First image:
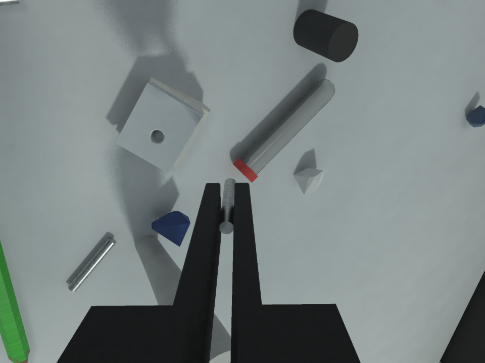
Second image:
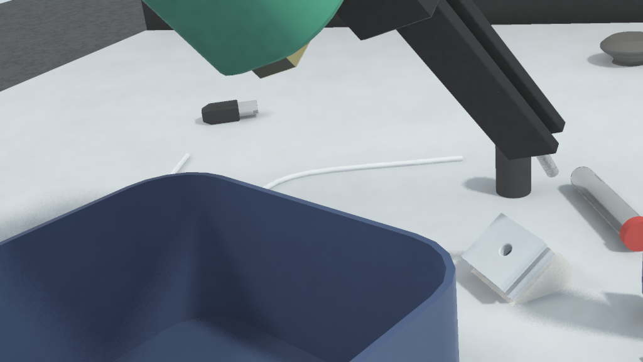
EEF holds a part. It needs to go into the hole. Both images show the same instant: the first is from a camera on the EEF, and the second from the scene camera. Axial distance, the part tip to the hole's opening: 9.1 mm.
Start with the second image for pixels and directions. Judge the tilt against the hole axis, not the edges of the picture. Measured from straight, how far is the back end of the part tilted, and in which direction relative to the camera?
8°, toward the camera
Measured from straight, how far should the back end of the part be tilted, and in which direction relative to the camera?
8°, away from the camera
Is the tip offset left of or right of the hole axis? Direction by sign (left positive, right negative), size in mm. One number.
-36.2
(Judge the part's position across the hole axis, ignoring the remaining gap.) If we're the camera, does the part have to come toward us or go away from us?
toward us
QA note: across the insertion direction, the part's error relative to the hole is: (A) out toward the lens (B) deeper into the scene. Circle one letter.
B
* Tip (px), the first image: (230, 183)
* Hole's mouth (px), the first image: (156, 136)
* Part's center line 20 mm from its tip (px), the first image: (228, 206)
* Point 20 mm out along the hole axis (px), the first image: (146, 145)
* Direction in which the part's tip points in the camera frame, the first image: [0.01, -0.43, 0.90]
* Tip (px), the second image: (552, 172)
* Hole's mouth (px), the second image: (505, 249)
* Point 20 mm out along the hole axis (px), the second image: (480, 223)
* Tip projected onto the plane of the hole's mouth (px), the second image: (563, 185)
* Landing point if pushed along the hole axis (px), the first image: (230, 177)
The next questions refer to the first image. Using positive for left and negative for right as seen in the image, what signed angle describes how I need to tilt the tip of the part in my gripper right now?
2°
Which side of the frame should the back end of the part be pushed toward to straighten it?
Right
